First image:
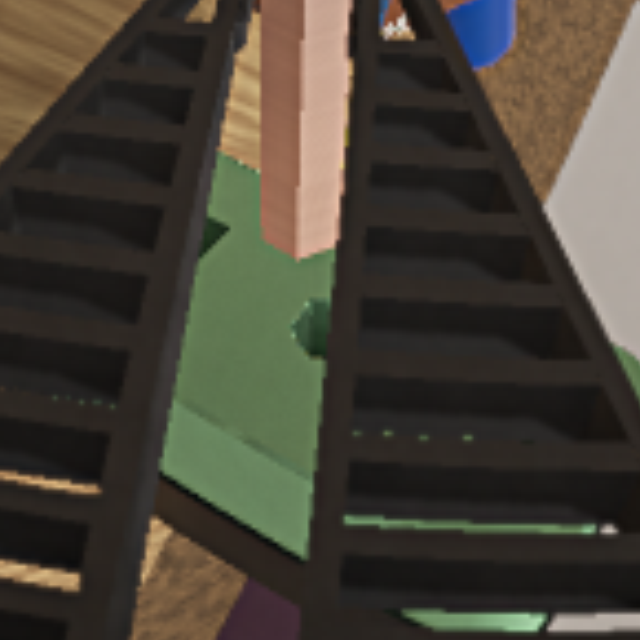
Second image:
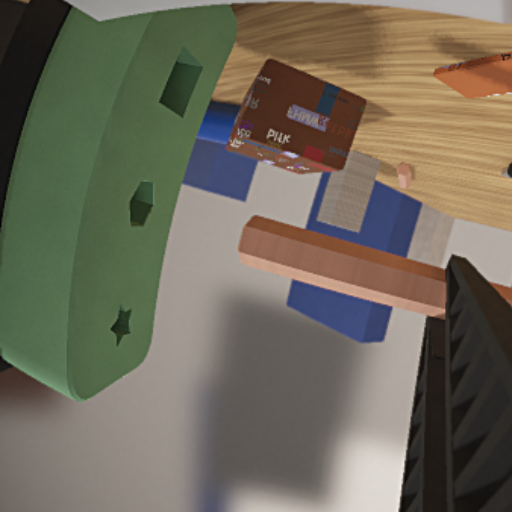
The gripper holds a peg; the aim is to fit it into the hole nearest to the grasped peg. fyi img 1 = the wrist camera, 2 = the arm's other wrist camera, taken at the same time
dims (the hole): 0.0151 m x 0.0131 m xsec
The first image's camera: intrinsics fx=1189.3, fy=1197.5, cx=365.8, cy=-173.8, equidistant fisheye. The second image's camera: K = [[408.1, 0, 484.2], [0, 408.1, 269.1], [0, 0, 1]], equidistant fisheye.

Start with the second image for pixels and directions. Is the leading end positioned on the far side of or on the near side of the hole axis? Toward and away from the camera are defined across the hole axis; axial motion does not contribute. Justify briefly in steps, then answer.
The second image: leading end at (245, 238), hole at (142, 203)
The first image: leading end at (301, 229), hole at (331, 328)
Let g be the gap along the axis, d the offset away from the second image's camera, and s the offset downward in the second image
s ≈ 0.8 mm
In the second image it looks 28.9 mm out along the axis: 0.85 g + 0.53 d = 28.9
In the first image it looks -5.7 mm across the axis (right is positive): 0.56 d + 0.83 s = -5.7
Solving: g = 41.1 mm, d = -11.4 mm
Answer: Near side
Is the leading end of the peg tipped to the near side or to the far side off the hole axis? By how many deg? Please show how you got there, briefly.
If it were straight, the peg would be seen about 74° from end-on
It's seen about 74° from end-on
Its tail end leans 74 - 74 = 0°
Answer: 0°
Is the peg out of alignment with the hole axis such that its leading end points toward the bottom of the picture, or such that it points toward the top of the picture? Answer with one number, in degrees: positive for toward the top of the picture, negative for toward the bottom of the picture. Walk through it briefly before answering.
Leading end at (245, 238)
50 mm back along its center line: (428, 290)
If it were straight, that would be at (428, 290)
The difference has a component of 0.0 px toward the bottom of the picture
At about 3.82 px/mm, that's 0.0 / 3.82 = 0.0 mm
Its tail end leans asin(0.0 / 50) = 0° that way
Answer: 0
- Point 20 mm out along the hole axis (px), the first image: (336, 263)
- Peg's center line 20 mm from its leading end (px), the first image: (303, 140)
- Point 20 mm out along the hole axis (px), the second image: (194, 219)
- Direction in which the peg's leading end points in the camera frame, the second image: [-0.92, -0.27, -0.29]
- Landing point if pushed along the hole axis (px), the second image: (123, 200)
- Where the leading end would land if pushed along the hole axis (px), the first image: (297, 370)
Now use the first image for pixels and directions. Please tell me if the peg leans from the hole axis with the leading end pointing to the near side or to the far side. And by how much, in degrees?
0°
